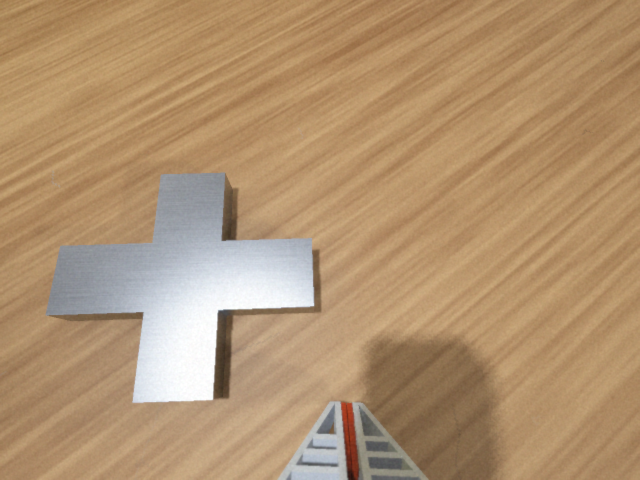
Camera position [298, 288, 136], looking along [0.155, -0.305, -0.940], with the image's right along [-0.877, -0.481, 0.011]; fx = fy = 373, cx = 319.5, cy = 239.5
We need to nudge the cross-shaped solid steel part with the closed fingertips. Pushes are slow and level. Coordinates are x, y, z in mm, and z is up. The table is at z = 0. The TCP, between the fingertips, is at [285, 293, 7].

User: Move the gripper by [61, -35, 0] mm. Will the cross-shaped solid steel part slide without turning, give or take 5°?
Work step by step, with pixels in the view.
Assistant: The push goes from [345, 410] to [242, 233].
In the view, it goes mostly up.
The center of mass is at [190, 280].
The push's line passes right of the center of mass.
Pushing up, right of the center of mass, turns it counterclockwise.
Answer: No.
